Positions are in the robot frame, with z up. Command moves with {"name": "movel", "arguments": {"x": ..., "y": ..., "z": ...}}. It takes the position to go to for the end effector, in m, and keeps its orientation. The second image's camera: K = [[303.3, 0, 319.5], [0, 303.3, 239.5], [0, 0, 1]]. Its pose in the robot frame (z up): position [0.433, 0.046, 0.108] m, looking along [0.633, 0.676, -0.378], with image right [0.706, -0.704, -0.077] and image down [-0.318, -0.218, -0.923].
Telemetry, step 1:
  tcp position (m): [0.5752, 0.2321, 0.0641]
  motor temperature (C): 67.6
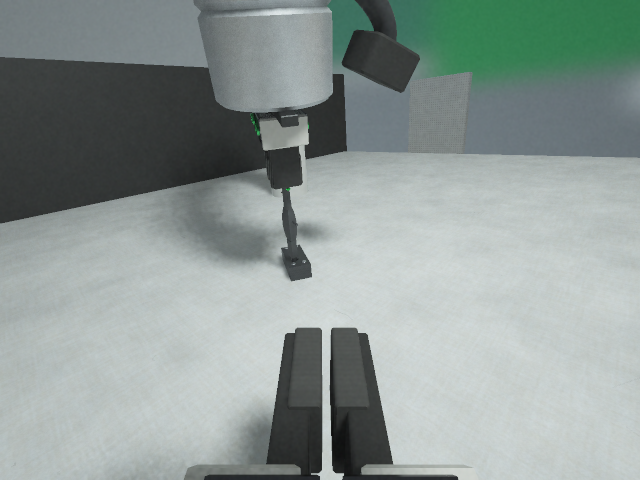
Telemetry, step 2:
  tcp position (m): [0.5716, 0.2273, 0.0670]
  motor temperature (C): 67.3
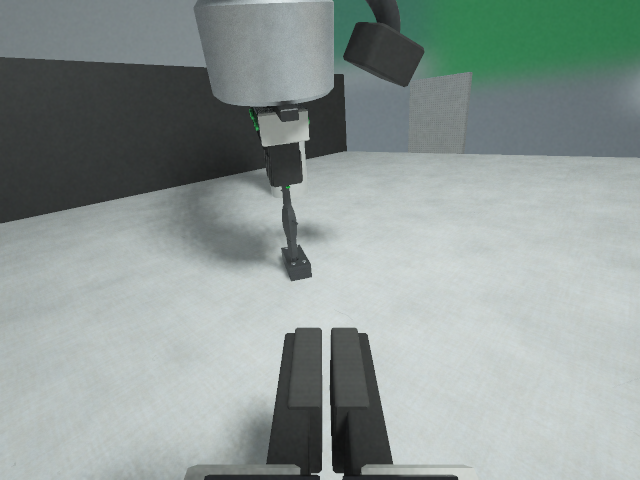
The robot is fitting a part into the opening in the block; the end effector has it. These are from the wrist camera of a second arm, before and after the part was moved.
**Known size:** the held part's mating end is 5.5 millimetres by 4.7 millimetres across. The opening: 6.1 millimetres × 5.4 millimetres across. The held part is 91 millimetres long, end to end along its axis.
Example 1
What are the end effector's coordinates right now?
[0.5716, 0.2273, 0.0670]
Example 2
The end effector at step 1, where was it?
[0.5752, 0.2321, 0.0641]
